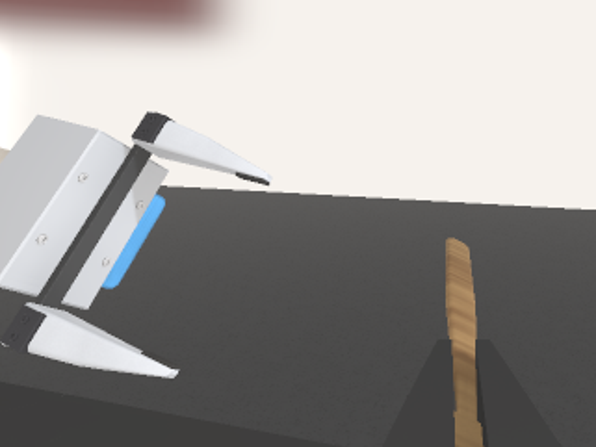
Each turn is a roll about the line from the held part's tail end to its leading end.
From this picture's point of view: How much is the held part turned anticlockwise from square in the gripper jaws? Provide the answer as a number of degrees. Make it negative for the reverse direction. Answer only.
-25
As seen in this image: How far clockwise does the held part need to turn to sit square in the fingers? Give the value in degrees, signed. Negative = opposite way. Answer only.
-25
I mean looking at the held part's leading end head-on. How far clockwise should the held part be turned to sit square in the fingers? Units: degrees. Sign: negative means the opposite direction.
+25
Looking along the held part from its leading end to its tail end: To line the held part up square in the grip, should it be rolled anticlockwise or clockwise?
clockwise
